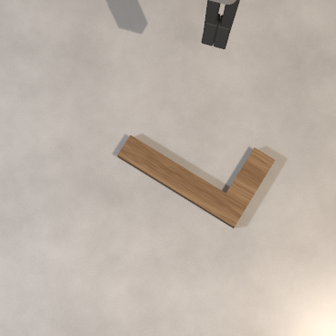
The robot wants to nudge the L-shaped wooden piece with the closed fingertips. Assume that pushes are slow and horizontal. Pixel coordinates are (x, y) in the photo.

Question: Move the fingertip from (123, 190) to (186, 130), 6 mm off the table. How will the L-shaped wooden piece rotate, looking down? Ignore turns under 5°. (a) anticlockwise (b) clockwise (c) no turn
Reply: b
